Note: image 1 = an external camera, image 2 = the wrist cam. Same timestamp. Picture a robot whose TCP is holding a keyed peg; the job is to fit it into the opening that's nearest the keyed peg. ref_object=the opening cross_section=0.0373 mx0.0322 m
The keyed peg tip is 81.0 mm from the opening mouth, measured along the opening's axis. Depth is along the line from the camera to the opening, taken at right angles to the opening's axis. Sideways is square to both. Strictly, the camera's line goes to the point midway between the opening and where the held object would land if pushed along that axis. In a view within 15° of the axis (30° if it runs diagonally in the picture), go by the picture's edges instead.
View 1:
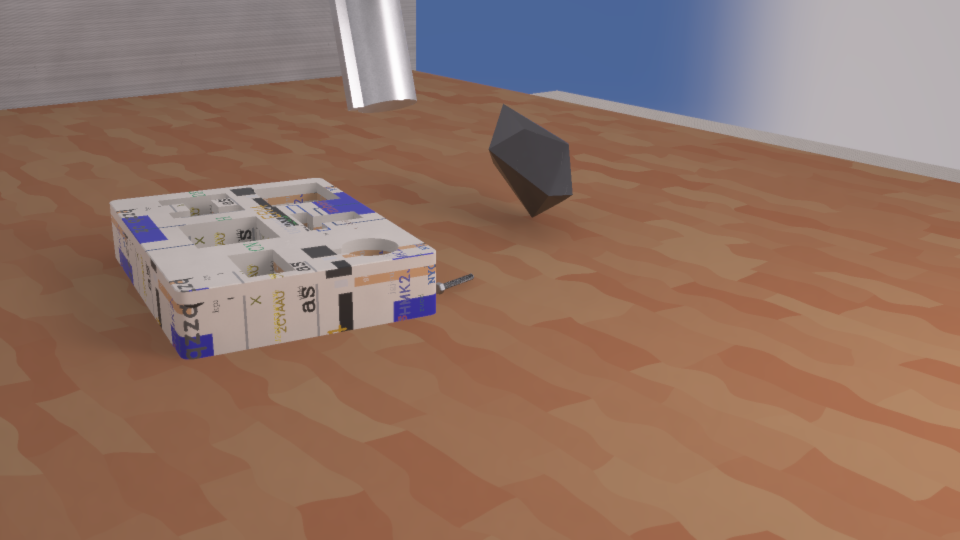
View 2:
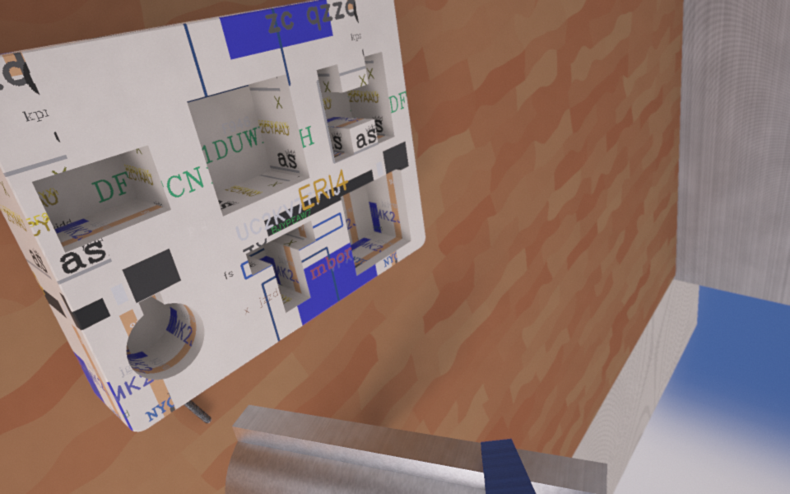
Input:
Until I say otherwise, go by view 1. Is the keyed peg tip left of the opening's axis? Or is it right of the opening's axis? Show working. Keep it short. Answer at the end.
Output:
Leading end at (387,106), opening at (370,246)
Gap along the axis ≈ 81.0 mm
Pushed straight in, it lands at (389,251)
Its miss has a component of 19.6 px right
Scale that way ≈ 1.8 px/mm
Offset = 19.6 / 1.8 = 10.9 mm
So: right

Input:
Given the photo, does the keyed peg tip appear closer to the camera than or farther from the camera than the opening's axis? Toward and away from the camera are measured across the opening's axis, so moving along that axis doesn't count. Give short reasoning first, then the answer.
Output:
View 1: leading end at (387,106), opening at (370,246)
View 2: leading end at (260,467), opening at (167,341)
Let g be the gap along the axis, d the offset away from view 1's camera, and s the offset to the right in view 1
s ≈ 10.9 mm
In view 1 it looks 74.2 mm out along the axis: 0.95 g + 0.31 d = 74.2
In view 2 it looks 14.3 mm across the axis (down is positive): -0.64 d + 0.76 s = 14.3
Solving: g = 81.2 mm, d = -9.4 mm
So: closer

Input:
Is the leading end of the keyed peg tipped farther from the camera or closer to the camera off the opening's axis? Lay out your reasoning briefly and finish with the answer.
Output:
If it were straight, the keyed peg would be seen about 80° from end-on
It's seen about 100° from end-on
Its rear end leans 100 - 80 = 20° farther from the camera, so its leading end points closer to the camera
So: closer

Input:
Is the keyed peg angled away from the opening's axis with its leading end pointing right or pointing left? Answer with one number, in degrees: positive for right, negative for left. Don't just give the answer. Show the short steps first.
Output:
Leading end at (387,106)
50 mm back along its center line: (371,12)
If it were straight, that would be at (386,8)
The difference has a component of 14.6 px left
At about 1.93 px/mm, that's 14.6 / 1.93 = 7.6 mm
Its rear end leans asin(7.6 / 50) = 9° that way, so its leading end points right
So: +9
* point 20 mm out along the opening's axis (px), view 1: (369,212)
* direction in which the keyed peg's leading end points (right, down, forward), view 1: [0.17, 0.99, 0.01]
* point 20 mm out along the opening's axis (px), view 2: (191,358)
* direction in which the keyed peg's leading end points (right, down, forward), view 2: [-0.93, -0.03, 0.37]
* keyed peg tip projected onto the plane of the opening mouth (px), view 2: (143,371)
